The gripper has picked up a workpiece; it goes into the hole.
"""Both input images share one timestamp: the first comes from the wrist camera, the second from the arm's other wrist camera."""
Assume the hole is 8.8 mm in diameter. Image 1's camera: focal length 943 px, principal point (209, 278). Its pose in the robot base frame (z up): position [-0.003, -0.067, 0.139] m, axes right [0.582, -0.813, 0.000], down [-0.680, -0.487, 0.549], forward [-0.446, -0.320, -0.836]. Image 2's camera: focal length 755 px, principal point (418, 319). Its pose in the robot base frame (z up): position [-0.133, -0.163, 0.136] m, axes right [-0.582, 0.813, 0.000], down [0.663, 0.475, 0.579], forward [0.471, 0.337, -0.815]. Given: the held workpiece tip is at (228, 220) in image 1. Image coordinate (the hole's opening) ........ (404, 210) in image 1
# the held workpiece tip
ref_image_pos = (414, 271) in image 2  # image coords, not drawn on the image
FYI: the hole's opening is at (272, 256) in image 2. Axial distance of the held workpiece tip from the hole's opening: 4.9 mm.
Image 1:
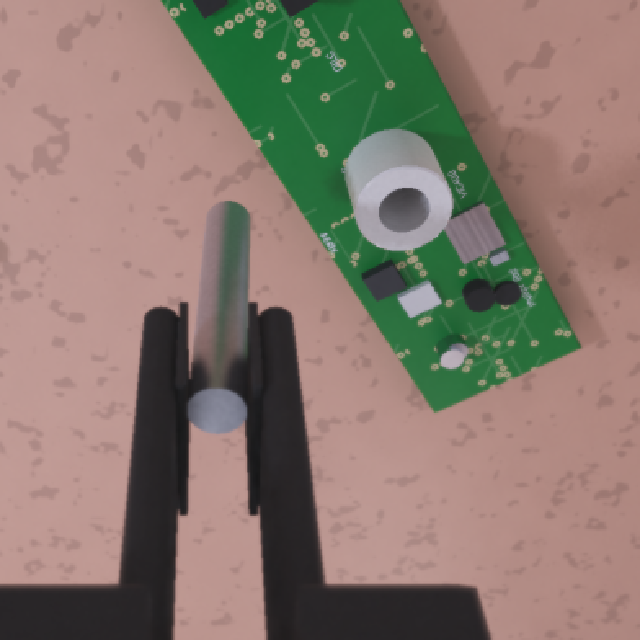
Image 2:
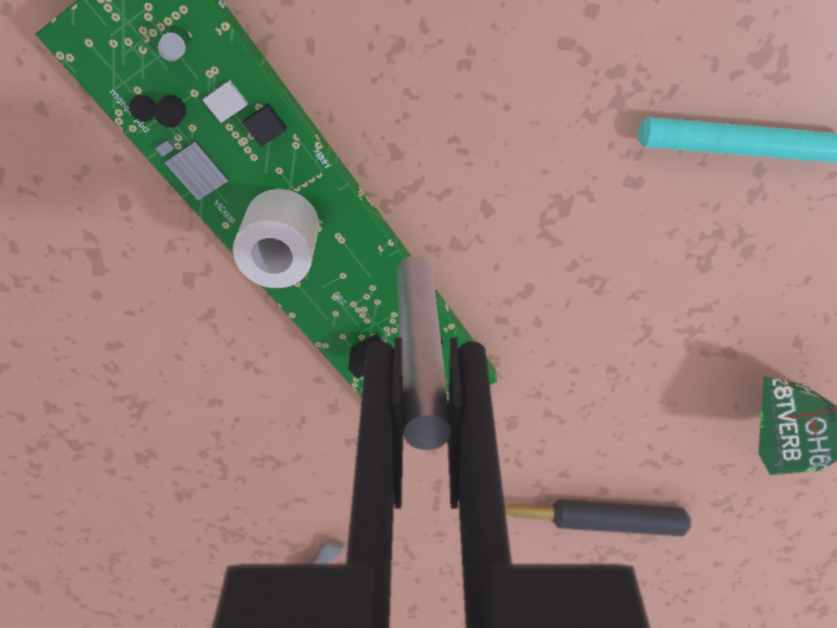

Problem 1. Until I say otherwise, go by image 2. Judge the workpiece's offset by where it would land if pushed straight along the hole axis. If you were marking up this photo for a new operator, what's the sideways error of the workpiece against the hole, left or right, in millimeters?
Right, 29.8 mm
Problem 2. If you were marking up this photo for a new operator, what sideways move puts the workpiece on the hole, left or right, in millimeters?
Left, 29.8 mm
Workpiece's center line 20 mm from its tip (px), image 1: (224, 287)
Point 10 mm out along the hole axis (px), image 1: (415, 240)
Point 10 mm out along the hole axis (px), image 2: (264, 281)
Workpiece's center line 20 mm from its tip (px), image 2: (419, 328)
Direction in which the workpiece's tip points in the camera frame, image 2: [-0.05, -0.58, 0.81]
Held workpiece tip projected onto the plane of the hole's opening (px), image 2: (414, 259)
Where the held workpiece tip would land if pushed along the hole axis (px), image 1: (227, 206)
